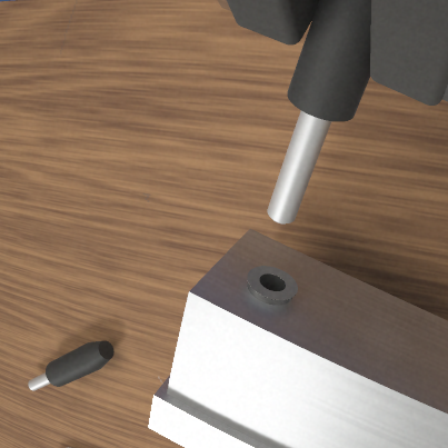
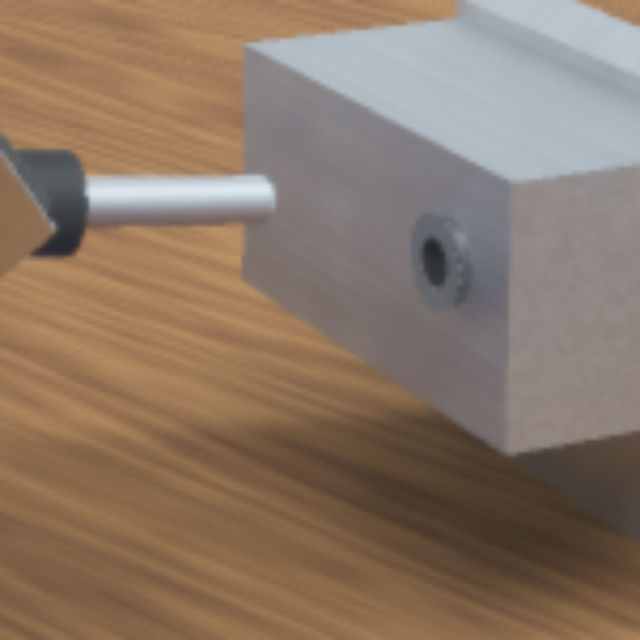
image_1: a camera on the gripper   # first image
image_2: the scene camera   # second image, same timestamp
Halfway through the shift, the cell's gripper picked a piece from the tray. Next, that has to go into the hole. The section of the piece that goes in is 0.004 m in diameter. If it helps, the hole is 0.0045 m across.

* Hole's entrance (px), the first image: (272, 282)
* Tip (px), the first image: (280, 217)
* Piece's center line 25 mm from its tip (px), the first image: (340, 51)
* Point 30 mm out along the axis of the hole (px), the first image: (333, 115)
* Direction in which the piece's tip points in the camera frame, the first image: [-0.35, 0.75, 0.56]
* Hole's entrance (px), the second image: (434, 262)
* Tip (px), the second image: (268, 199)
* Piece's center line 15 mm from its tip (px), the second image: (101, 202)
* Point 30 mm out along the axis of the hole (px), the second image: (115, 311)
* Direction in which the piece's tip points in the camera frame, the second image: [0.90, 0.03, 0.43]
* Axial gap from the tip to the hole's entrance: 16 mm
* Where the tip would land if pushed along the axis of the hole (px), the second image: (439, 175)
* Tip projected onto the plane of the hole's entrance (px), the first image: (250, 306)
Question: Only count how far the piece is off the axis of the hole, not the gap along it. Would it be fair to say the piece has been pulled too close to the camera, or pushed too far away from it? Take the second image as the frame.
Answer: pulled
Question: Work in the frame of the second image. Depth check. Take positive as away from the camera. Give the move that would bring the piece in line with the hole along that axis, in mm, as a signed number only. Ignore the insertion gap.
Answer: +3
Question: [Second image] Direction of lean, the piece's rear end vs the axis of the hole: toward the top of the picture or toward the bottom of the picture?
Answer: Up
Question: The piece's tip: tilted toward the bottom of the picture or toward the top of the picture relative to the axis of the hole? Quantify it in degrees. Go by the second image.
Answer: Down, 6.2°
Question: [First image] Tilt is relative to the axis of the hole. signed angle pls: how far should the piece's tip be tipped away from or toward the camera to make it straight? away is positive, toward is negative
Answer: -6.2°
